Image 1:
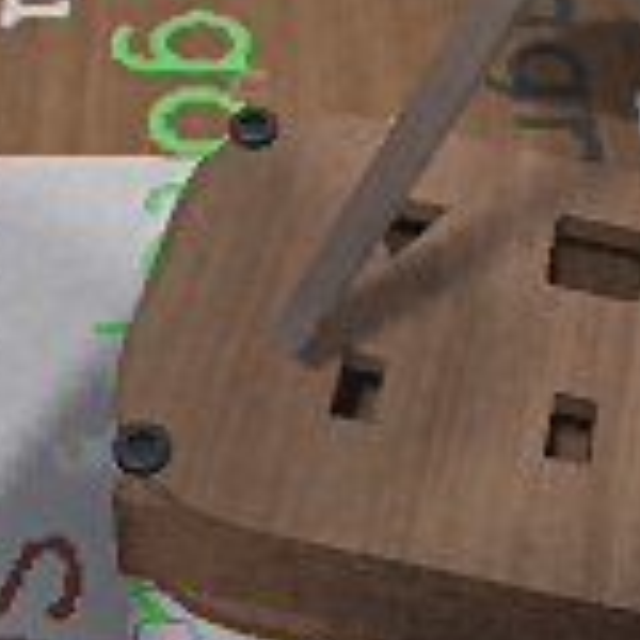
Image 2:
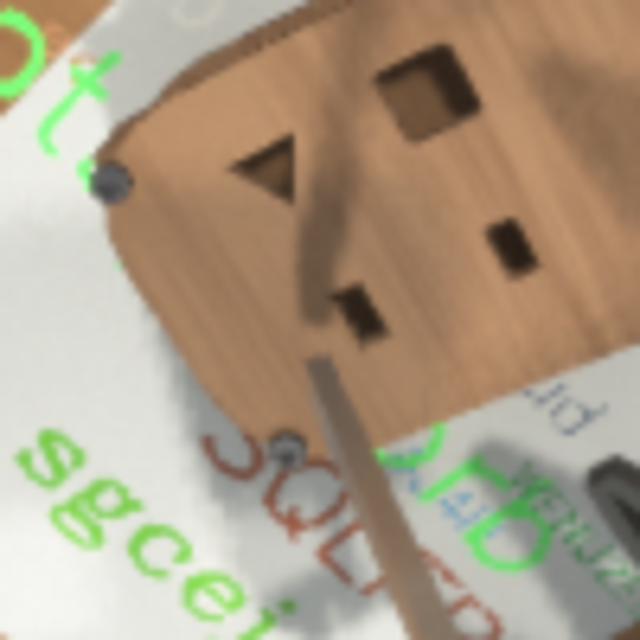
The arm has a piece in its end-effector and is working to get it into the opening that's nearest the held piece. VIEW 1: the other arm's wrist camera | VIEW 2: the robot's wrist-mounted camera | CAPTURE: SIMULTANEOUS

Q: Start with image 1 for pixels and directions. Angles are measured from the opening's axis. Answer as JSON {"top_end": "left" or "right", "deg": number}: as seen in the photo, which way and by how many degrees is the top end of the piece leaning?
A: {"top_end": "right", "deg": 15}
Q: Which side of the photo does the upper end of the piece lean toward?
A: The right.
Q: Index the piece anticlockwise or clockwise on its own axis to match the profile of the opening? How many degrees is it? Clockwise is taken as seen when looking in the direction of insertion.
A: Anticlockwise, 20°
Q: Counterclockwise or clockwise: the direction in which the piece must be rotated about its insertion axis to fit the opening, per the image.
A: counterclockwise
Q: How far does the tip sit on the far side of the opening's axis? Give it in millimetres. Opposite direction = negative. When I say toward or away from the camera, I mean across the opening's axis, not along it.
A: -1
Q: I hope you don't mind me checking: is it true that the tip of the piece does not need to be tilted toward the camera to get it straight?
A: No
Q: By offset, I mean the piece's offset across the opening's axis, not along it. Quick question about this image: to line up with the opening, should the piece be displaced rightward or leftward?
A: It should be displaced rightward.
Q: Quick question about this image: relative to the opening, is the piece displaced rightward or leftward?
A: It's displaced leftward.
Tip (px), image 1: [305, 316]
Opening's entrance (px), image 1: [359, 384]
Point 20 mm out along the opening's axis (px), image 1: [374, 246]
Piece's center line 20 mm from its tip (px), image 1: [374, 205]
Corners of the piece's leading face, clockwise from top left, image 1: [312, 281], [340, 302], [297, 353], [270, 331]
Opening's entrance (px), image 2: [360, 315]
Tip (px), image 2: [320, 381]
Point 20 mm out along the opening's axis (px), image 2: [344, 388]
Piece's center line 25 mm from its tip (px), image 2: [364, 481]
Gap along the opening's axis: 11 mm
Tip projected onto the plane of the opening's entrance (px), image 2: [329, 343]
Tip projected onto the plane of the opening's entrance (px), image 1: [300, 387]
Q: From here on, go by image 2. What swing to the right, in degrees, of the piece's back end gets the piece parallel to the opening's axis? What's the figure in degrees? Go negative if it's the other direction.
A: -17
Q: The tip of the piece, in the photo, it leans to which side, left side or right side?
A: left
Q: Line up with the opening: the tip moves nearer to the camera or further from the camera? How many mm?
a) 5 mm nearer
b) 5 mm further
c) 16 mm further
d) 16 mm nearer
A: a
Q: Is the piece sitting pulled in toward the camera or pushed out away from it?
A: Pushed out away from the camera, 5 mm.
